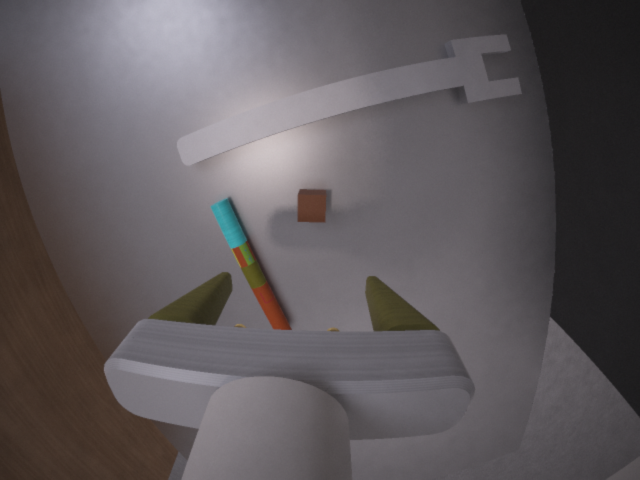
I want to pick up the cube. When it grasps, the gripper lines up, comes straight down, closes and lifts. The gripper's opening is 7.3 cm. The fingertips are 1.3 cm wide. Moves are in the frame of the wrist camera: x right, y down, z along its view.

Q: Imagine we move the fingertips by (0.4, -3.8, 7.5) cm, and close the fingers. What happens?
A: The fingers miss it, and close on air.

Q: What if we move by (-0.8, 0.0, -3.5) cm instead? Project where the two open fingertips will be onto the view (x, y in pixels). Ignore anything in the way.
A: (195, 290) and (359, 297)

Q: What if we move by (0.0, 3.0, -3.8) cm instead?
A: (212, 356) and (376, 363)
